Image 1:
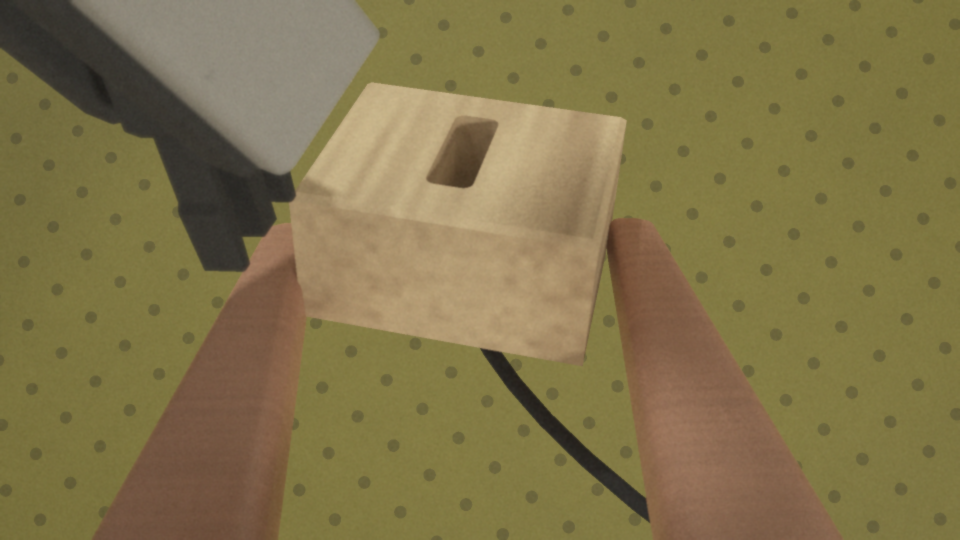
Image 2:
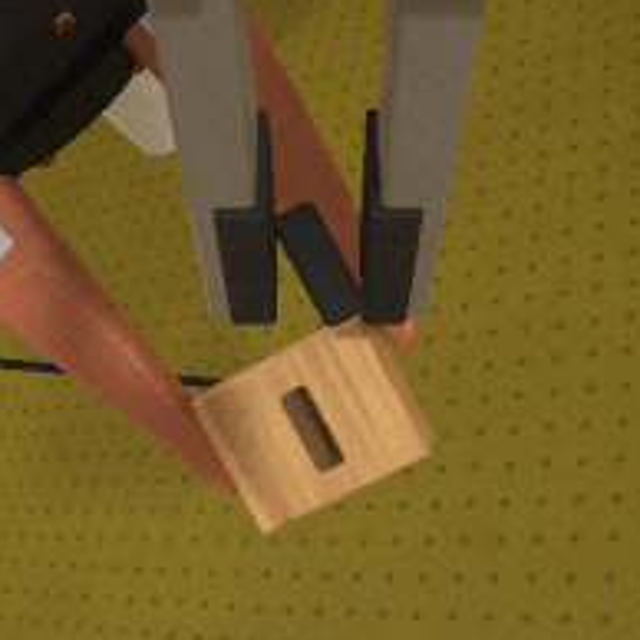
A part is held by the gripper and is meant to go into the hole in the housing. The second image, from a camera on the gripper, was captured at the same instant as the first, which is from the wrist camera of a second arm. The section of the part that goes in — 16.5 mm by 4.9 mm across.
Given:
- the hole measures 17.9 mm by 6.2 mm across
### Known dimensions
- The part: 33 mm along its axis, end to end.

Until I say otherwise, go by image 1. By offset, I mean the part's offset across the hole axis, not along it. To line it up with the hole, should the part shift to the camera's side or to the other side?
the other side

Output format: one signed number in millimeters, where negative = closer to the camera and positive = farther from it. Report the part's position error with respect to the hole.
-20.6

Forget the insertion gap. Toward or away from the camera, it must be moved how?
Away from the camera

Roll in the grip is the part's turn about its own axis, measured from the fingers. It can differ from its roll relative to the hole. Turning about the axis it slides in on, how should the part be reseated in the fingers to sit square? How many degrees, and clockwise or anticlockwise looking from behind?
28 degrees clockwise

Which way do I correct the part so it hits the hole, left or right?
right

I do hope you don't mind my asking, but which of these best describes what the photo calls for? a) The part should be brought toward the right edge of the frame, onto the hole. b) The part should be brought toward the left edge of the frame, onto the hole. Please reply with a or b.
a

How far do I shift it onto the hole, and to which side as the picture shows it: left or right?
25.9 mm to the right

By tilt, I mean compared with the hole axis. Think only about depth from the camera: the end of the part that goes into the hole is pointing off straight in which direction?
Toward the camera

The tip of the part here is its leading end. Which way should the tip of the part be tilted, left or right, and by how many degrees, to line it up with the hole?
Left, 10 degrees

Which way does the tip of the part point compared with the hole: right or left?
Right
